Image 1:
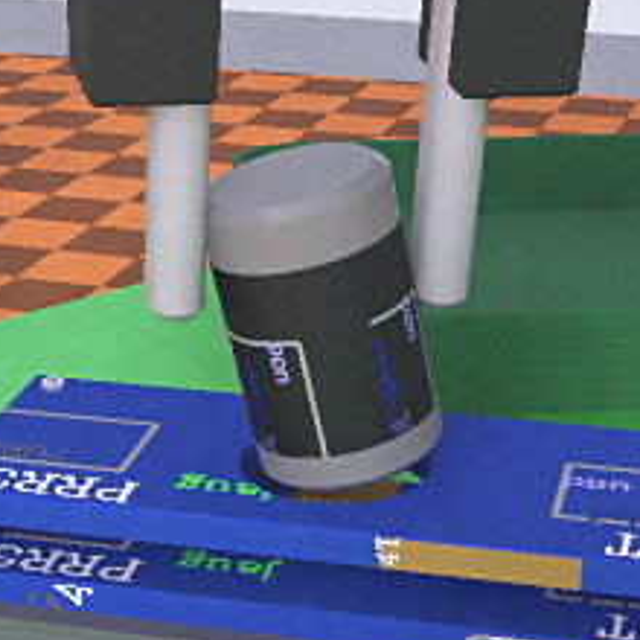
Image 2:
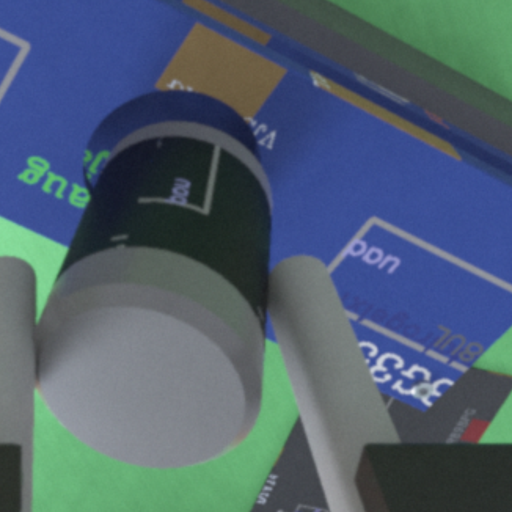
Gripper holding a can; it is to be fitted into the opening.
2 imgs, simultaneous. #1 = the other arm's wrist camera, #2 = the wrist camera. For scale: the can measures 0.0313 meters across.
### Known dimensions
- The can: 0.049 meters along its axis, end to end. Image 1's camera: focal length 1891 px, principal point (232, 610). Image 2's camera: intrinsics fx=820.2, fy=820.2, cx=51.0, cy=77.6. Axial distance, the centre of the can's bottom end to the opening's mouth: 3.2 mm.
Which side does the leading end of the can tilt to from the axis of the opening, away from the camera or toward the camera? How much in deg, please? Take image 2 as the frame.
Away, 3 degrees
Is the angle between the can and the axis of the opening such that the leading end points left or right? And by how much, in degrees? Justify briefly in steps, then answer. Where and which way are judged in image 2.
Leading end at (184, 192)
30 mm back along its center line: (160, 296)
If it were straight, that would be at (205, 302)
The difference has a component of 43.3 px left
At about 6.65 px/mm, that's 43.3 / 6.65 = 6.5 mm
Its rear end leans asin(6.5 / 30) = 13° that way, so its leading end points right
So: Right, 13 degrees
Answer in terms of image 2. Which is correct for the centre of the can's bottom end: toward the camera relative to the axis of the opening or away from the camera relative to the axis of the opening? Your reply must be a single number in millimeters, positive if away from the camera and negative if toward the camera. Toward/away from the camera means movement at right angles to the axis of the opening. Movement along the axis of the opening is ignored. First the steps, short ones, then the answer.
Image 2: leading end at (184, 192), opening at (171, 168)
Image 1: leading end at (353, 451), opening at (335, 463)
Let g be the gap along the axis, d the offset away from image 2's camera, and s the offset to the right in image 2
s ≈ 1.6 mm
In image 2 it looks 4.7 mm out along the axis: 0.53 g + 0.85 d - 0.01 s = 4.7
In image 1 it looks 2.0 mm out along the axis: 0.91 g - 0.36 d + 0.19 s = 2.0
Solving: g = 3.3 mm, d = 3.5 mm
So: 3.5
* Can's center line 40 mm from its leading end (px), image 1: (302, 231)
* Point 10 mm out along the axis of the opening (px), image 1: (335, 409)
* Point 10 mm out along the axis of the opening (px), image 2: (176, 199)
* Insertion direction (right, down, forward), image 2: [0.04, -0.43, 0.90]
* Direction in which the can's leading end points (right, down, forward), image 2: [0.26, -0.40, 0.88]
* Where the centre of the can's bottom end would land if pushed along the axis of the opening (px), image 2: (182, 183)
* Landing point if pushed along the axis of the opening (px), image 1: (352, 469)
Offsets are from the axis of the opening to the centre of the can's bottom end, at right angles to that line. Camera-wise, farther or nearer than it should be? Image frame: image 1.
Nearer
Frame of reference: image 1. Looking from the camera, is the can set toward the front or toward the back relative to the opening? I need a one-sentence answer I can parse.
It is set toward the front.
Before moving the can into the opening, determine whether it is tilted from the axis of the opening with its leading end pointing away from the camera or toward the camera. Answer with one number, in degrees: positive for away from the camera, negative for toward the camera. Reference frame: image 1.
3
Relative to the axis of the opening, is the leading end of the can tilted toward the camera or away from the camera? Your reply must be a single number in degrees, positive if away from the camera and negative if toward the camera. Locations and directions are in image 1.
3
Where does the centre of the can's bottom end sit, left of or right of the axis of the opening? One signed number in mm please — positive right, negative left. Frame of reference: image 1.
3.1
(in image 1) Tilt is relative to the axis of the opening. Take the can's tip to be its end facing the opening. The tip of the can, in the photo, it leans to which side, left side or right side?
right
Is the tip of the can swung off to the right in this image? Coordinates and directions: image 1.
Yes.
